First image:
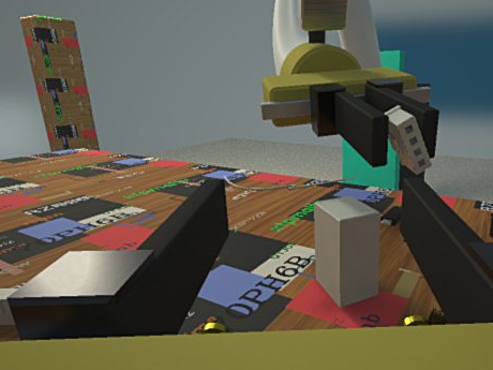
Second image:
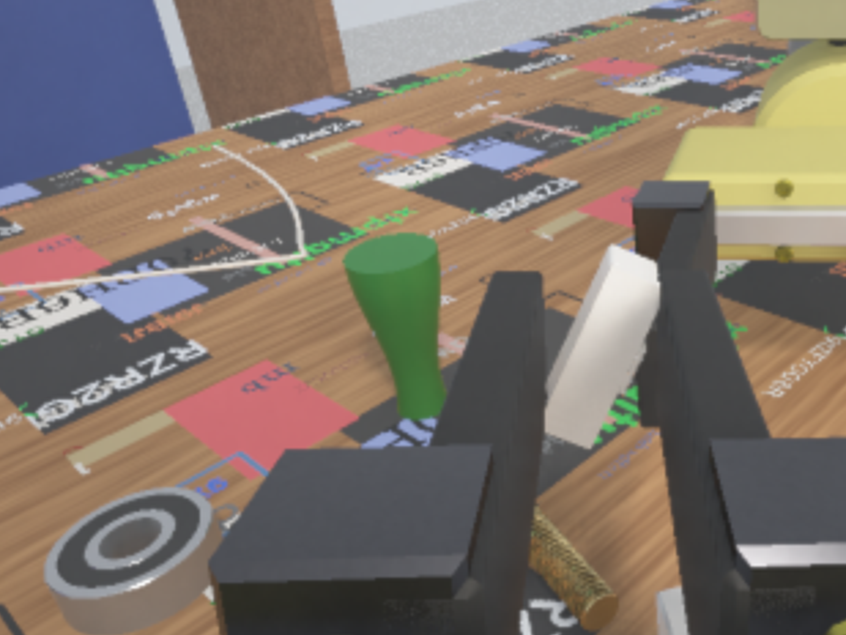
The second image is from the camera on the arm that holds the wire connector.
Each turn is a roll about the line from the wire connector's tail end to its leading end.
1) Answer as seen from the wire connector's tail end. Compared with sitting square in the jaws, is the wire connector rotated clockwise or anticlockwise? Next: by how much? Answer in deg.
Clockwise, 24°

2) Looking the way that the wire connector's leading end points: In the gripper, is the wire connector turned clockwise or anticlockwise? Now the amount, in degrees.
Clockwise, 24°

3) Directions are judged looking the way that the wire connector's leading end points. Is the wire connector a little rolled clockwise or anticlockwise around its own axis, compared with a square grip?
Clockwise

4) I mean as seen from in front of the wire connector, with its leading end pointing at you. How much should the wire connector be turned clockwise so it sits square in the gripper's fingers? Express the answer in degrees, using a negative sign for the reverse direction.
+24
